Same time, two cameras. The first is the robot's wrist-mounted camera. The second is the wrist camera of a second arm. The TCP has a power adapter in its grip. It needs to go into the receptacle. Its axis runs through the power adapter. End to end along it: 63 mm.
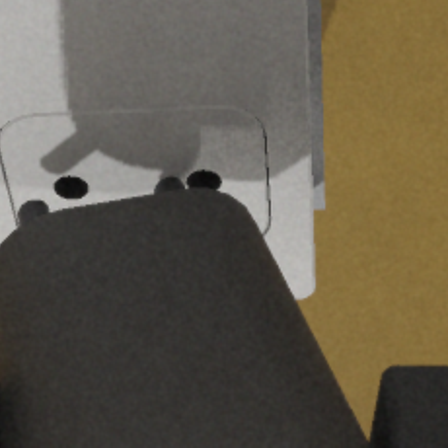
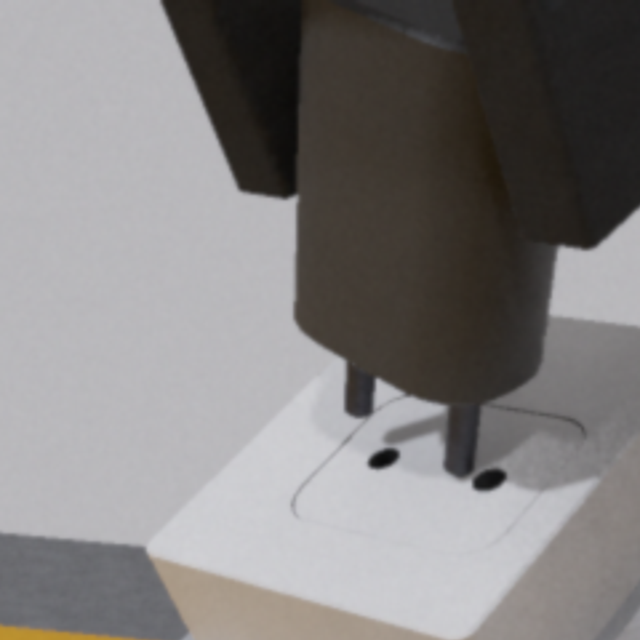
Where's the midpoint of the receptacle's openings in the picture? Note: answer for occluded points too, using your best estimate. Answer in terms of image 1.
x=137, y=185
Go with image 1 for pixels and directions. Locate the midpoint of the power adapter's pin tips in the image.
x=101, y=199
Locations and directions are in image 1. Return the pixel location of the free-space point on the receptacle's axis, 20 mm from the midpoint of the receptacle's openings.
x=127, y=307
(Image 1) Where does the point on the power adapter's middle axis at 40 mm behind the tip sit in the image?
x=168, y=414
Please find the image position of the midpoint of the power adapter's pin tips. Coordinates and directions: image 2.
x=407, y=440
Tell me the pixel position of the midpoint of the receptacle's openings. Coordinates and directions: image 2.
x=435, y=469
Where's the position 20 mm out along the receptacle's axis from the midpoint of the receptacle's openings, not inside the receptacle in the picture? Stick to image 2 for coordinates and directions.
x=391, y=351
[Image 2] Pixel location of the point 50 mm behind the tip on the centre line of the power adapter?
x=435, y=97
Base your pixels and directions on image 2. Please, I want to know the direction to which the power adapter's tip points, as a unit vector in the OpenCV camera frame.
[-0.06, 0.75, 0.66]
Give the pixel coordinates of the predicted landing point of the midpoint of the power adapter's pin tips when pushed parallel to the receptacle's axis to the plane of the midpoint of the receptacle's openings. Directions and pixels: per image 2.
x=414, y=458
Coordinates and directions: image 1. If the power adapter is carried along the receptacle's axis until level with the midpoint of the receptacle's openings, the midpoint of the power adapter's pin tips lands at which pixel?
x=103, y=180
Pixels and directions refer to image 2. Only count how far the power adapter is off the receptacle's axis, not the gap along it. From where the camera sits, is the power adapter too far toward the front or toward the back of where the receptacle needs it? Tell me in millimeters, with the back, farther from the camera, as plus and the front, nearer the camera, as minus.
+4 mm
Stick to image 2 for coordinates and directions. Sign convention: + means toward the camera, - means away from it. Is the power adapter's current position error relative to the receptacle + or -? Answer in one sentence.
The error is -.
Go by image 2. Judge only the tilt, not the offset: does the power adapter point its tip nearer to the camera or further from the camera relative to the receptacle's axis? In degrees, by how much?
Further, 4.4°
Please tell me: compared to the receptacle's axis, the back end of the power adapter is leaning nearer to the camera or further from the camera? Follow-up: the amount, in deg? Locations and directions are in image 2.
Nearer, 4.4°
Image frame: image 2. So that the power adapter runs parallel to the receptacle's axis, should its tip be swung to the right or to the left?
Right
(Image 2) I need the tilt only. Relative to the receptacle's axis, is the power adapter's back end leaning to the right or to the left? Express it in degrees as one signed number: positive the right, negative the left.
21.0
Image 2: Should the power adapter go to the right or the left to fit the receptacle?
It should go to the right.
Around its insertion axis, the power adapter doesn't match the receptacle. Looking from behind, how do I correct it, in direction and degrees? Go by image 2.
Counter-clockwise by 5.5°
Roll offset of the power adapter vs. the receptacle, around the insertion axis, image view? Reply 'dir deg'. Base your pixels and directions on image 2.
cw 5.5
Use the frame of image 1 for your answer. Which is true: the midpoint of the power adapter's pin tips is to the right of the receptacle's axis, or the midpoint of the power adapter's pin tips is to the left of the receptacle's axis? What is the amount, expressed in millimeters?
Left, 5 mm
